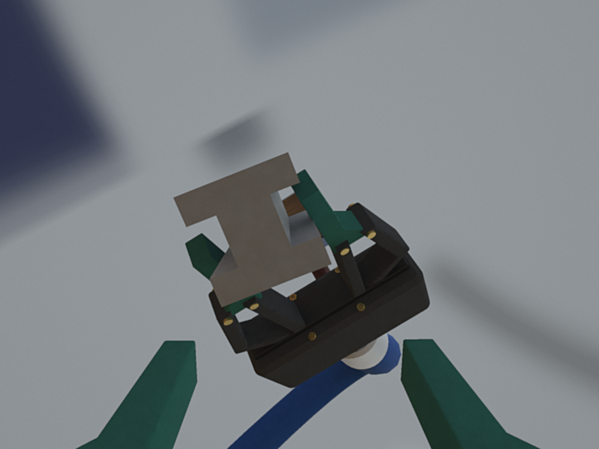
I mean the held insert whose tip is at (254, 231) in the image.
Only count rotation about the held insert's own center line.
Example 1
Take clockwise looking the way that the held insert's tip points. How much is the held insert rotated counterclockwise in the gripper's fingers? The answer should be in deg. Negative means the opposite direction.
+10

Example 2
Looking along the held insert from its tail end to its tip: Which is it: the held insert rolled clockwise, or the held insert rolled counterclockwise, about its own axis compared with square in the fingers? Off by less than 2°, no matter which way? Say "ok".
counterclockwise

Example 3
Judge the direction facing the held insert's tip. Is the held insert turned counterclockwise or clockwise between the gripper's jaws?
clockwise

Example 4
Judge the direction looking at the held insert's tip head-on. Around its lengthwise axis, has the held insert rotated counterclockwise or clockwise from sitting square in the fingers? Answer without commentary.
clockwise
